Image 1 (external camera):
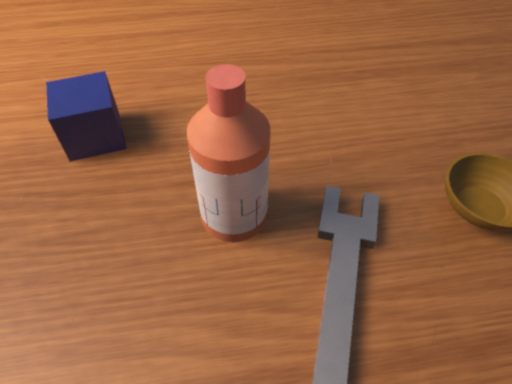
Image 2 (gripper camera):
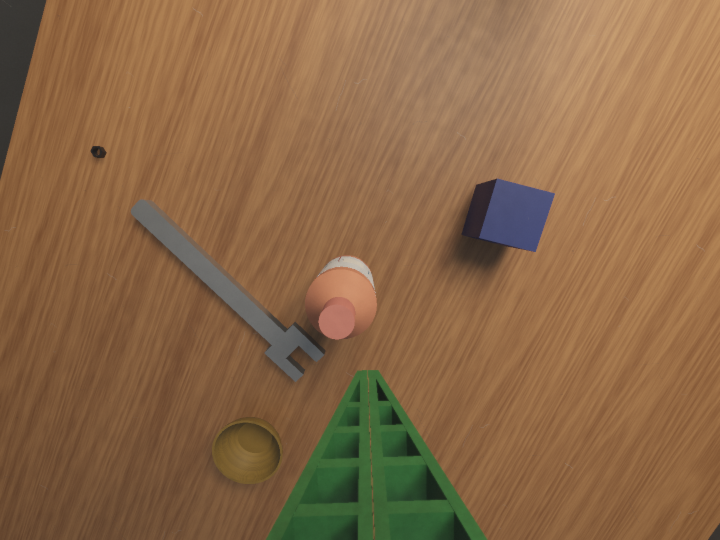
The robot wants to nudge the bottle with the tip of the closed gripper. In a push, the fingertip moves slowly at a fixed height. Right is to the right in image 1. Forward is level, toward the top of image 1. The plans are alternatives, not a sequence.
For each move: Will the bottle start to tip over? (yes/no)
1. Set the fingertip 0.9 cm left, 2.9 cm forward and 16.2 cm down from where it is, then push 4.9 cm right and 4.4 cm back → yes
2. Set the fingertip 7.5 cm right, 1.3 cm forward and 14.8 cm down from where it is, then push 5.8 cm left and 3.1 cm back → yes
